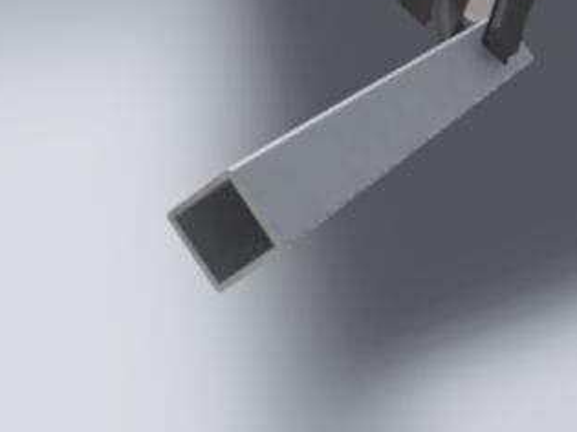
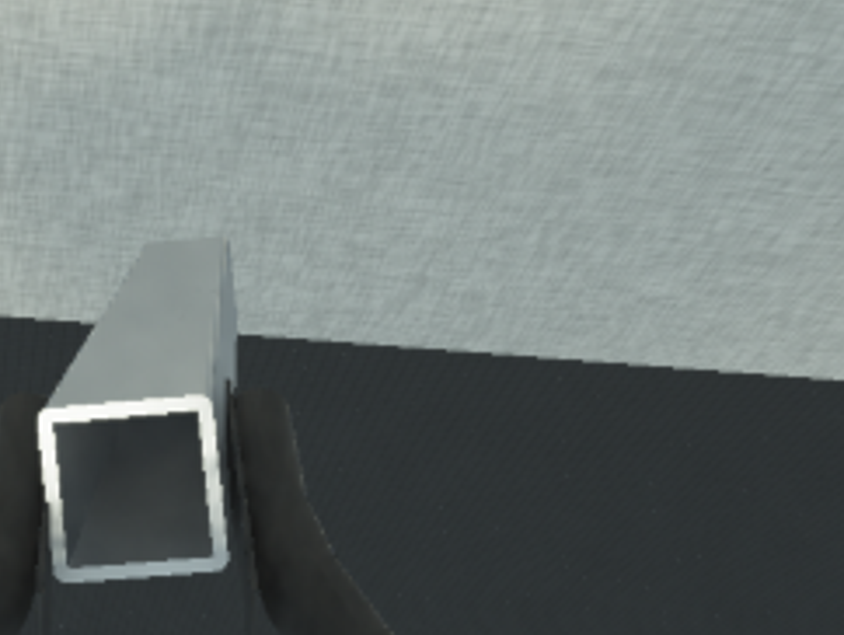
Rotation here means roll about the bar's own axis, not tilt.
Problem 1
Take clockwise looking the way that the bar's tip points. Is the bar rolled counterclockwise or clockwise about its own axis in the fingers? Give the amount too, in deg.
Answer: 5° counterclockwise
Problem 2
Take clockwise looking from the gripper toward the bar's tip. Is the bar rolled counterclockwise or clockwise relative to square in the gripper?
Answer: Counterclockwise
